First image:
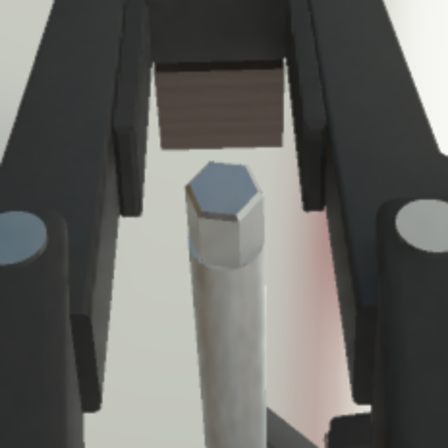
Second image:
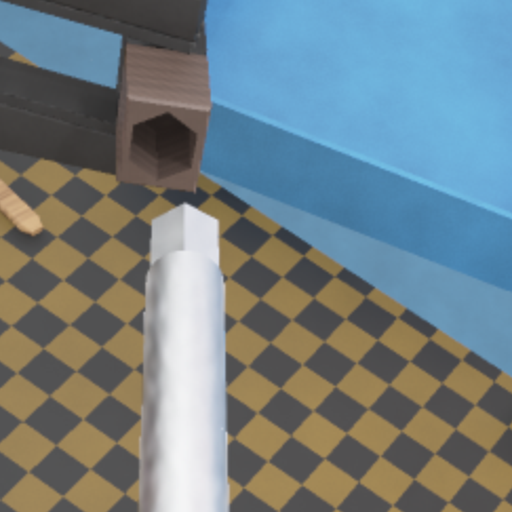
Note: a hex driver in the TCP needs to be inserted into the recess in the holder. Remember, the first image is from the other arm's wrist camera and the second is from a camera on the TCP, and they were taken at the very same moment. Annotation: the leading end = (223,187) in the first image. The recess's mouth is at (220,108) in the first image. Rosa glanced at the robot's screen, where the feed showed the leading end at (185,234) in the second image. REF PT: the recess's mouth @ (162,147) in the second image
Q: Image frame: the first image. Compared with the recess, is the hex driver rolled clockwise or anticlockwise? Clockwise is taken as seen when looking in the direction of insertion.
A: Anticlockwise
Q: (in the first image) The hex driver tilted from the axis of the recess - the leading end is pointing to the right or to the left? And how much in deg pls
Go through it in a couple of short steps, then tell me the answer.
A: Leading end at (223,187)
50 mm back along its center line: (233,395)
If it were straight, that would be at (230,382)
The difference has a component of 2.4 px to the right
At about 6.64 px/mm, that's 2.4 / 6.64 = 0.4 mm
Its back end leans asin(0.4 / 50) = 0° that way
Final answer: 0 deg
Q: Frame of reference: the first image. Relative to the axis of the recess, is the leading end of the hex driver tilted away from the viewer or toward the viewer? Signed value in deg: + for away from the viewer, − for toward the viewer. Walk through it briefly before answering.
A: Leading end at (223,187)
50 mm back along its center line: (233,395)
If it were straight, that would be at (230,382)
The difference has a component of 13.2 px toward the viewer
At about 6.56 px/mm, that's 13.2 / 6.56 = 2.0 mm
Its back end leans asin(2.0 / 50) = 2° that way, so its leading end points away from the viewer
Final answer: 2
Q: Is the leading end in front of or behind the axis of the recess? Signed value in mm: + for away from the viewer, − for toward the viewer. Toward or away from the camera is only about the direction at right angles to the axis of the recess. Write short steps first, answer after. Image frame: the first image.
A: The first image: leading end at (223,187), recess at (220,108)
The second image: leading end at (185,234), recess at (162,147)
Let g be the gap along the axis, d the offset away from the first image's camera, and s the offset to the right in the first image
s ≈ 0.0 mm
In the first image it looks 9.5 mm out along the axis: 0.63 g - 0.78 d = 9.5
In the second image it looks 2.4 mm across the axis (right is positive): 0.98 d + 0.19 s = 2.4
Solving: g = 18.1 mm, d = 2.4 mm
Final answer: 2.4
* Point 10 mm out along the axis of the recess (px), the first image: (222,163)
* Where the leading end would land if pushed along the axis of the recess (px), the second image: (180,149)
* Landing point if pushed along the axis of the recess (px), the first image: (220,90)
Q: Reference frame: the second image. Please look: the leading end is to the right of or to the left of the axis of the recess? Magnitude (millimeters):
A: Right, 2.4 mm
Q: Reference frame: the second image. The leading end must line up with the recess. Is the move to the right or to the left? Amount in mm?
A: Left, 2.4 mm
